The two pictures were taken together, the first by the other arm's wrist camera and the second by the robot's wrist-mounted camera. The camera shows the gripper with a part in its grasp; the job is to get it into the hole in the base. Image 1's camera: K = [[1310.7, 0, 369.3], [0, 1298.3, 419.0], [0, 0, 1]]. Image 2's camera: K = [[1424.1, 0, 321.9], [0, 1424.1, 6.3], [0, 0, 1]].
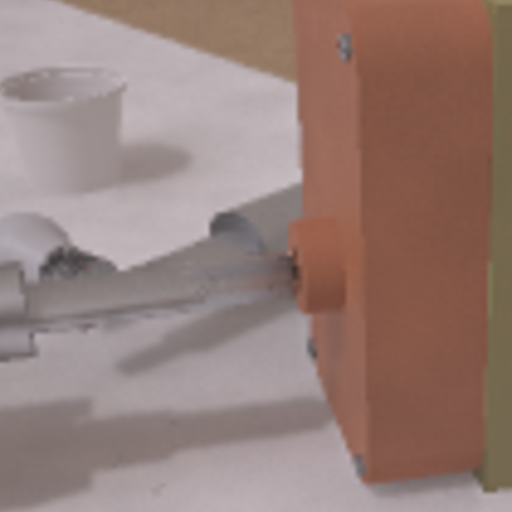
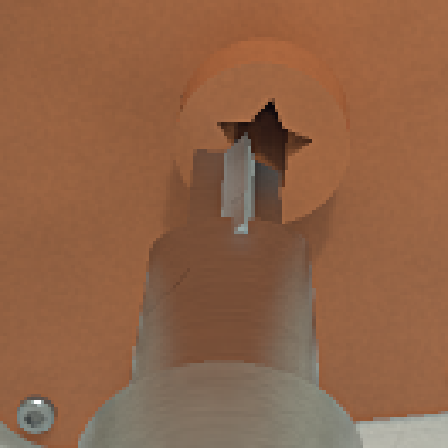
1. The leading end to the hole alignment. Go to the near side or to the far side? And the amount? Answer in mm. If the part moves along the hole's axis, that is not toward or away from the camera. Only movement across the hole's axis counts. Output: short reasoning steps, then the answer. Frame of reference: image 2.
Image 2: leading end at (233, 172), hole at (262, 145)
Image 1: leading end at (291, 272), hole at (296, 267)
Let g be the gap along the axis, d the offset away from image 2's camera, and s the offset to the right in image 2
s ≈ -2.6 mm
In image 2 it looks 2.9 mm out along the axis: 0.39 g + 0.92 d + 0.02 s = 2.9
In image 1 it looks 1.1 mm out along the axis: 0.99 g + 0.08 d - 0.11 s = 1.1
Solving: g = 0.6 mm, d = 3.0 mm
So: 3.0 mm to the near side

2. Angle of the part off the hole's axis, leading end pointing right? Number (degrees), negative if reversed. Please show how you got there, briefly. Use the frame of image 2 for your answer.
Leading end at (233, 172)
30 mm back along its center line: (226, 327)
If it were straight, that would be at (215, 323)
The difference has a component of 11.2 px right
At about 12.25 px/mm, that's 11.2 / 12.25 = 0.9 mm
Its back end leans asin(0.9 / 30) = 2° that way, so its leading end points left
So: -2

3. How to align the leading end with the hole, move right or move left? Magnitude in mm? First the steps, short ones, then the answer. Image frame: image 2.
Leading end at (233, 172), hole at (262, 145)
Gap along the axis ≈ 0.6 mm
Pushed straight in, it lands at (233, 170)
Its miss has a component of 25.7 px left
Scale that way ≈ 9.83 px/mm
Offset = 25.7 / 9.83 = 2.6 mm
So: 2.6 mm right

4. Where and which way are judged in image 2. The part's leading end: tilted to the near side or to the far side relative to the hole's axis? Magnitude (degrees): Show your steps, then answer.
Leading end at (233, 172)
30 mm back along its center line: (226, 327)
If it were straight, that would be at (215, 323)
The difference has a component of 2.7 px to the far side
At about 10.84 px/mm, that's 2.7 / 10.84 = 0.2 mm
Its back end leans asin(0.2 / 30) = 0° that way
So: 0 degrees

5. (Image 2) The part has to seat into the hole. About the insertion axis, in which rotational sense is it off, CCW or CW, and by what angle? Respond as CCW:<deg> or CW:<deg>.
CW:6

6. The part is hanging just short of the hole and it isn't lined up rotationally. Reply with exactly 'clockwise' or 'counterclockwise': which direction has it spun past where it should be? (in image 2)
clockwise
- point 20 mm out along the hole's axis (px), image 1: (188, 279)
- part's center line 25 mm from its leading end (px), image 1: (158, 290)
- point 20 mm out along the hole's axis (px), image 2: (255, 235)
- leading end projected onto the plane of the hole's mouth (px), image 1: (294, 272)
